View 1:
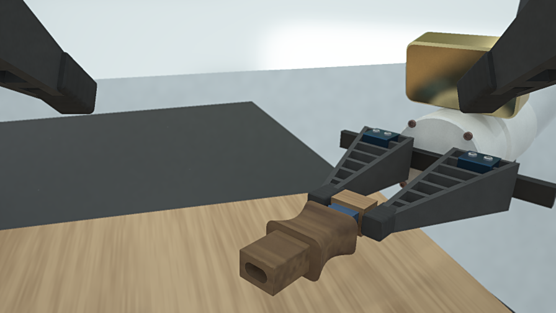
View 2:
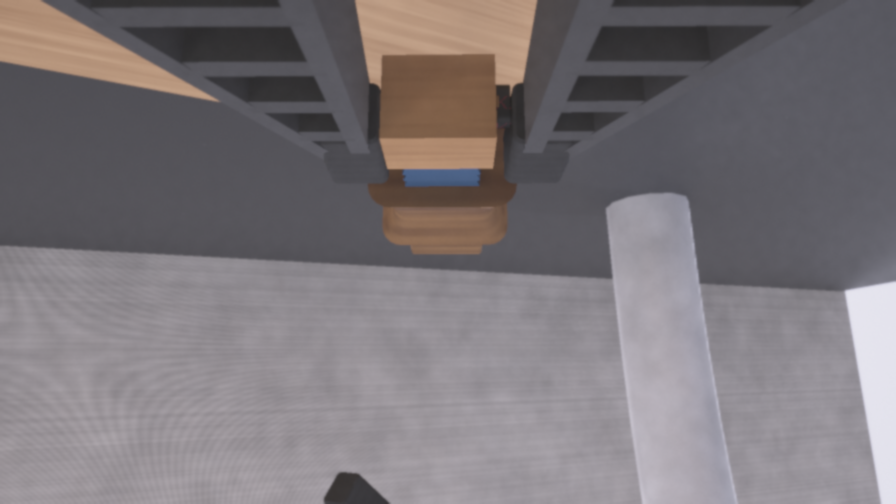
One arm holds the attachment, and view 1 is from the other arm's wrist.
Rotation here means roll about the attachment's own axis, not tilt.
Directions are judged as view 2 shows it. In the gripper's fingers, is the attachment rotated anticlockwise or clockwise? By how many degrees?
0°

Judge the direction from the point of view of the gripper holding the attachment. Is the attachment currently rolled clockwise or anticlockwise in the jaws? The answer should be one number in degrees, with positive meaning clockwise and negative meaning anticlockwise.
0

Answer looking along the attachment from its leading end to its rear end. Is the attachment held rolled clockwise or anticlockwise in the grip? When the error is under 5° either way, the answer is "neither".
neither
